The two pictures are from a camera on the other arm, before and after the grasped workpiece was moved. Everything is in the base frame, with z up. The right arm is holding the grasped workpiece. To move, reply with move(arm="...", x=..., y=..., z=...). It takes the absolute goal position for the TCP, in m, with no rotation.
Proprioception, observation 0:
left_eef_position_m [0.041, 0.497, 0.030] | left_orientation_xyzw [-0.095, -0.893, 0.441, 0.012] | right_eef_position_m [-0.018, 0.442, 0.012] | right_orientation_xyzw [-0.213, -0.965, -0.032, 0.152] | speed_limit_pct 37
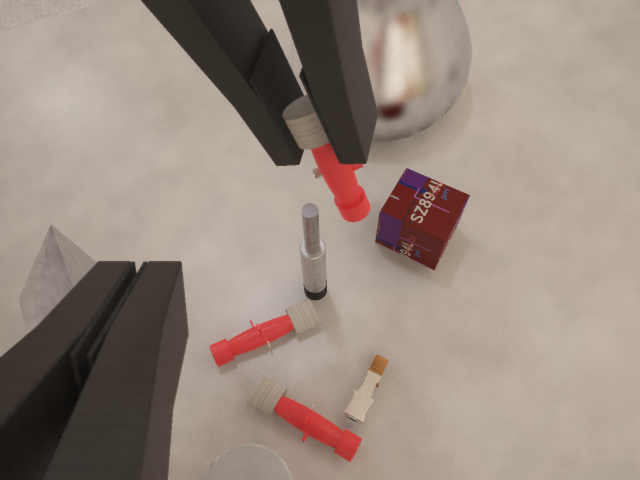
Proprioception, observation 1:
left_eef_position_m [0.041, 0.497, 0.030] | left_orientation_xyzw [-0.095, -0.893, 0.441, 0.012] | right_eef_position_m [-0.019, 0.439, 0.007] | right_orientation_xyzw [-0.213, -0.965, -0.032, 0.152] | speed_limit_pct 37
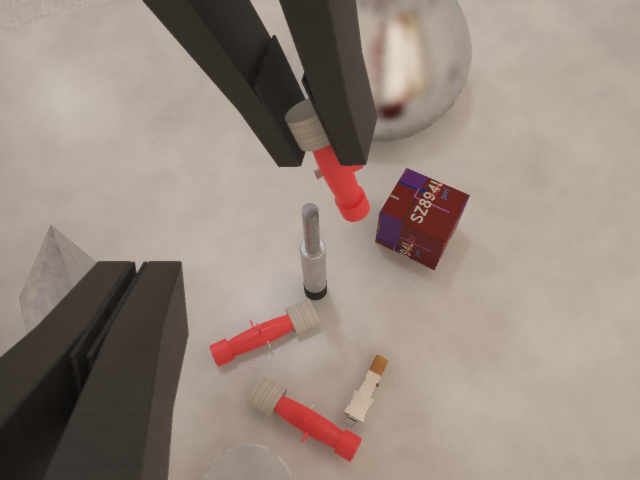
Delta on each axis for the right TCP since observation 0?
[-0.001, -0.003, -0.005]
